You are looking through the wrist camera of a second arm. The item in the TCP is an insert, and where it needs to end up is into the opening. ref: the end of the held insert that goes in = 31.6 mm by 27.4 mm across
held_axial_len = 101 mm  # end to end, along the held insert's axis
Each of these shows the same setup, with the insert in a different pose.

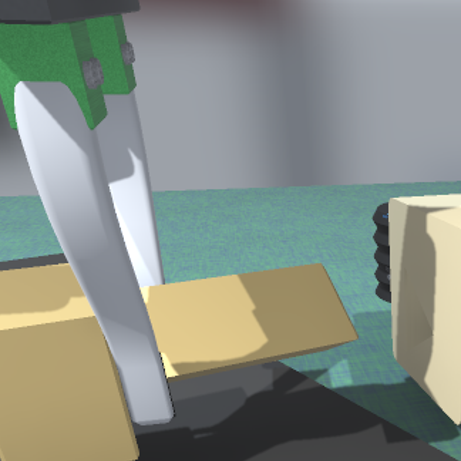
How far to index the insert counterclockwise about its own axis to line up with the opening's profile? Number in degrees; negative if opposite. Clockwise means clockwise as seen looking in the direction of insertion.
5
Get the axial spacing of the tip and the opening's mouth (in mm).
28.7

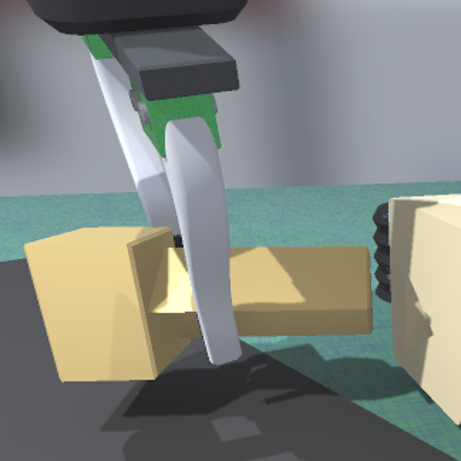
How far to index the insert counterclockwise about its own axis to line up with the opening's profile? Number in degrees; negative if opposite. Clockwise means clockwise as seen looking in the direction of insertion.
-4
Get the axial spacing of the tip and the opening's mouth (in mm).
14.2

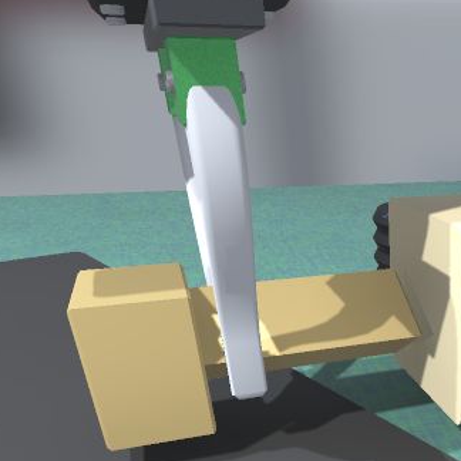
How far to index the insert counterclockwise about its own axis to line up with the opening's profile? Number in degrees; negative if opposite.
0
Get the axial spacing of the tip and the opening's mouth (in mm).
3.1

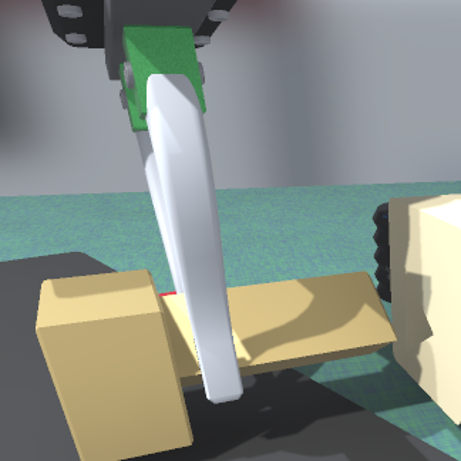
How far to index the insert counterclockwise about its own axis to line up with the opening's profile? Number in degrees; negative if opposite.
2
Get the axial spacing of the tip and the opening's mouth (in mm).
11.8

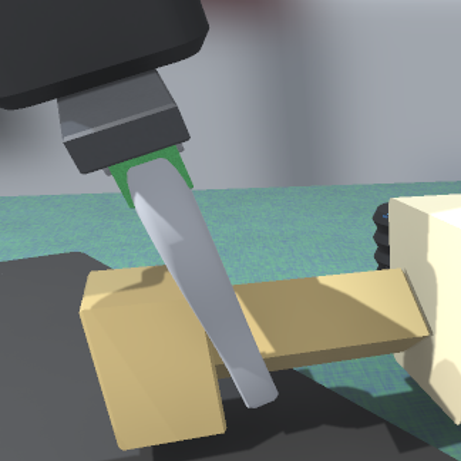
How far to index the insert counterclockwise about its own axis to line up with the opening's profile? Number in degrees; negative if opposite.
0
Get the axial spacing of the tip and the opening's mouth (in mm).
0.2

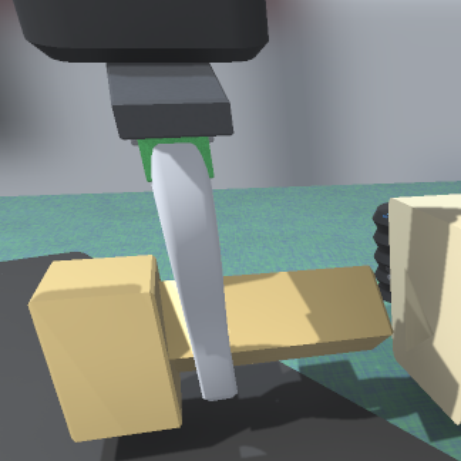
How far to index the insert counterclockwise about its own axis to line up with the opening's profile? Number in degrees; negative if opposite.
1
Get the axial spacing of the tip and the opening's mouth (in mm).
11.8

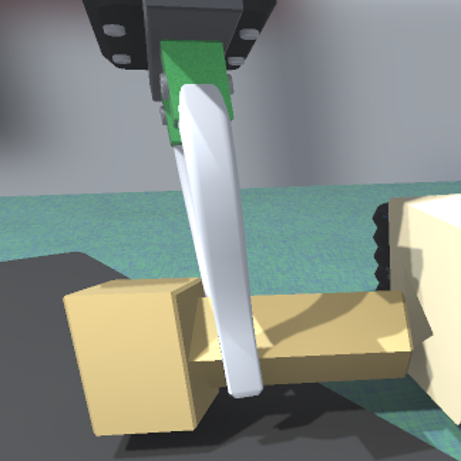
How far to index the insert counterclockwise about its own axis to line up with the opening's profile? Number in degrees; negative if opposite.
-9
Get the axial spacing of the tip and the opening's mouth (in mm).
5.1
